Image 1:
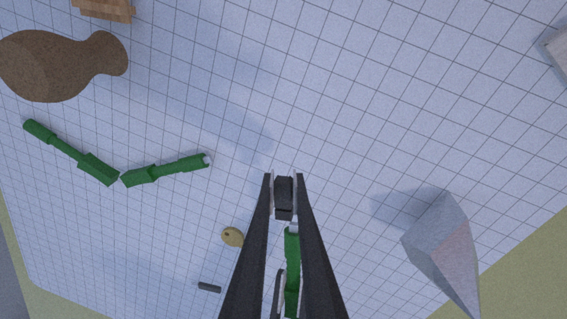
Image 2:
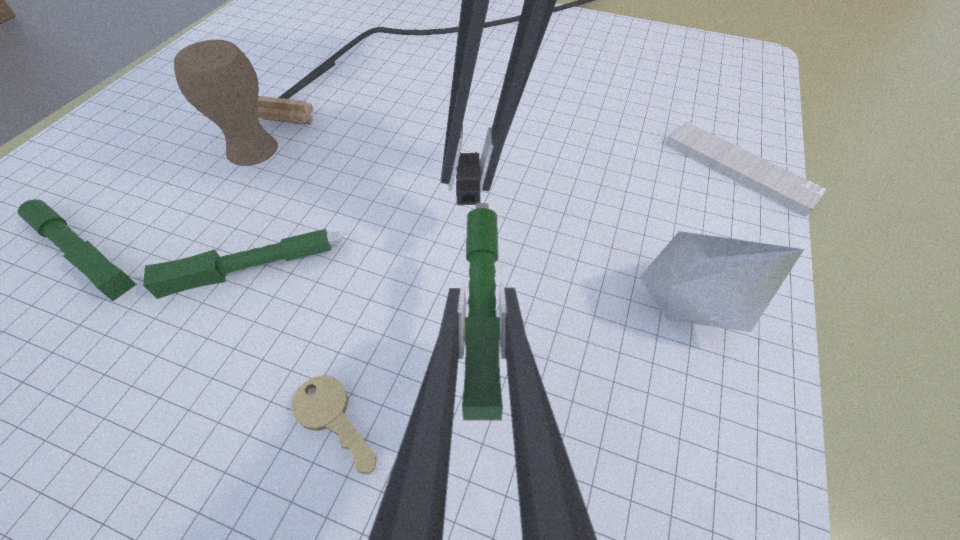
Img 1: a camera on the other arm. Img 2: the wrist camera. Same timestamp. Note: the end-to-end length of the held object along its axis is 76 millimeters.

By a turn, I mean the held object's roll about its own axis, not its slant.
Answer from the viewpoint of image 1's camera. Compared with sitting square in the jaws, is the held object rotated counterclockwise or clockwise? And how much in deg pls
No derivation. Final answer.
0.0°
